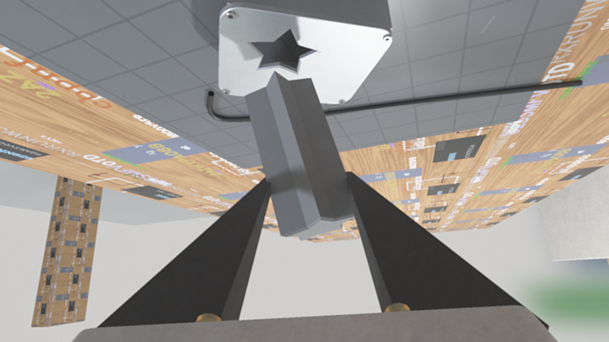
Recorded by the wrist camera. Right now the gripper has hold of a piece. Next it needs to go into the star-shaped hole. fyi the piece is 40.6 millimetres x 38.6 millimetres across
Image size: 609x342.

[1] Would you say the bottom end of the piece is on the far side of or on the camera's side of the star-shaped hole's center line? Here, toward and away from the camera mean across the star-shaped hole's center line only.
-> far side
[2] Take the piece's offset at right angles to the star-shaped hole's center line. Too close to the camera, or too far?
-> Too far.
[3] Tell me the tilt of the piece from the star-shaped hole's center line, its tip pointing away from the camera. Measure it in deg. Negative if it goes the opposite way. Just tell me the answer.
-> 6
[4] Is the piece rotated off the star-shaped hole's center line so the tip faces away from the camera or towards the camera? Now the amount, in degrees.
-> 6° away
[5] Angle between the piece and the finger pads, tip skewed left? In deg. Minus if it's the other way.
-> 13
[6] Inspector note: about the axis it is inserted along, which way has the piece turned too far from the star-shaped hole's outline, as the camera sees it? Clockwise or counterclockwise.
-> counterclockwise
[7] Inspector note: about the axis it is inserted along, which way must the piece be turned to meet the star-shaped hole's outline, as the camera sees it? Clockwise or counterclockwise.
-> clockwise
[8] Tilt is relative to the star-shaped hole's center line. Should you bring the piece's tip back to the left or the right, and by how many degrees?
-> The right, 13°
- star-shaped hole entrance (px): (283, 54)
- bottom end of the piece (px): (279, 91)
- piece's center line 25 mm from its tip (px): (289, 126)
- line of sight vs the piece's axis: 54°
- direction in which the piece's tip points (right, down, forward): [-0.28, -0.88, 0.37]
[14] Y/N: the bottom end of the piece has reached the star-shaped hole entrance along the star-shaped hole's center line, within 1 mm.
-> no
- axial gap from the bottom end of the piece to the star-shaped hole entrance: 21 mm
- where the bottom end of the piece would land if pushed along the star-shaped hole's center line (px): (278, 62)
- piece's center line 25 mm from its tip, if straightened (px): (280, 129)
